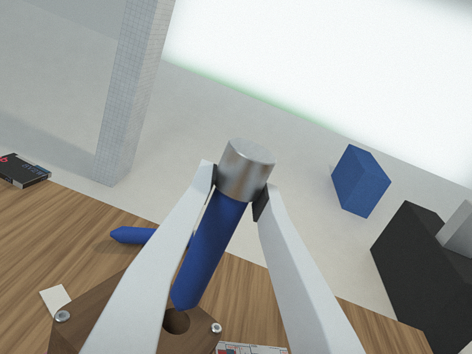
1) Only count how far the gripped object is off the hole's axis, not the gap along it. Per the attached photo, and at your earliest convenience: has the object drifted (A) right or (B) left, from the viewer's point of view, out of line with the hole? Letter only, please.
B

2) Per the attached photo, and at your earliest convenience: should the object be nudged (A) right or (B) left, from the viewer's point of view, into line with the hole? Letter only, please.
A
